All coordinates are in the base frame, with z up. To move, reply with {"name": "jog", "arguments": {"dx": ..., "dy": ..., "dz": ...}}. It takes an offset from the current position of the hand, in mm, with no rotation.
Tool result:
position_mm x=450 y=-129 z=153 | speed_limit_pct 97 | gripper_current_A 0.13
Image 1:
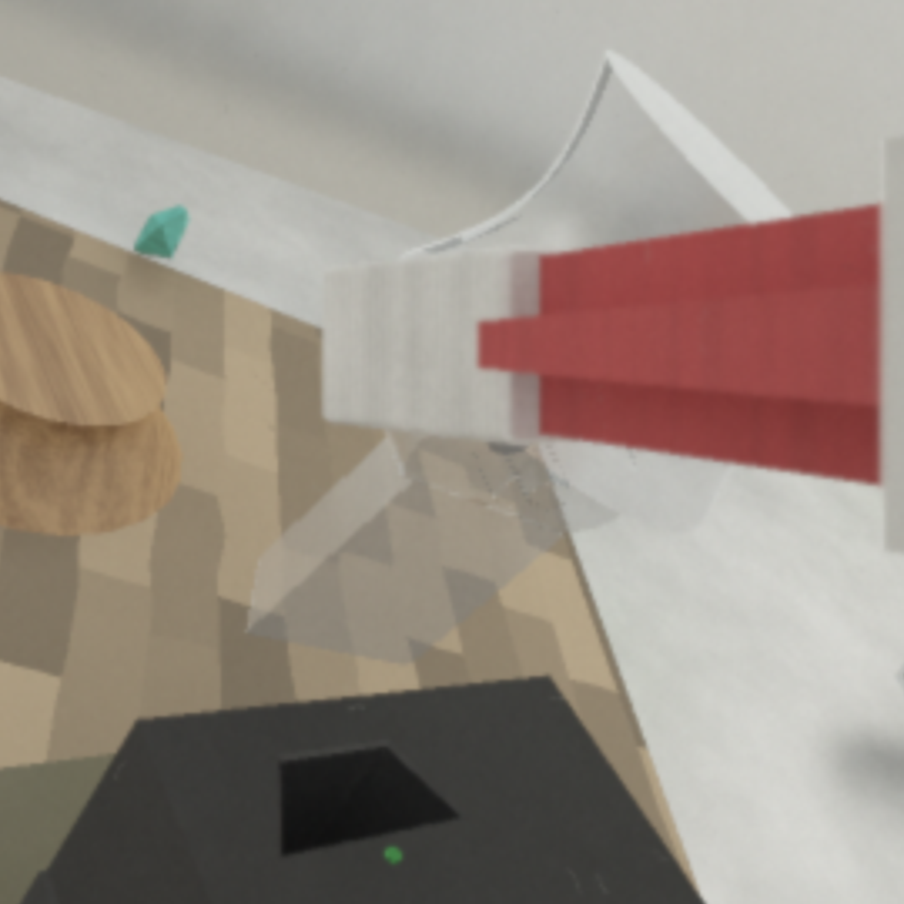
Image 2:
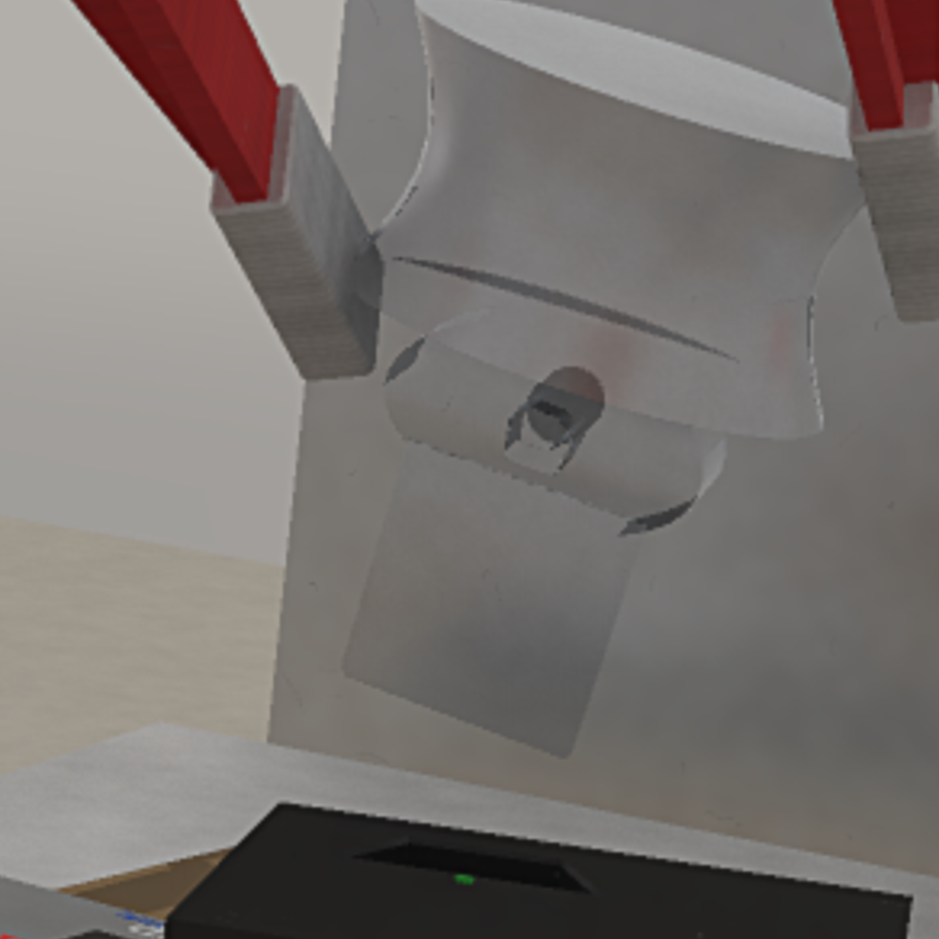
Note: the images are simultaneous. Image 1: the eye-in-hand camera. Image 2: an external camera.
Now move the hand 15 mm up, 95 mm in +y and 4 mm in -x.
{"name": "jog", "arguments": {"dx": -4, "dy": 95, "dz": 15}}
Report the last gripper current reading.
0.13 A
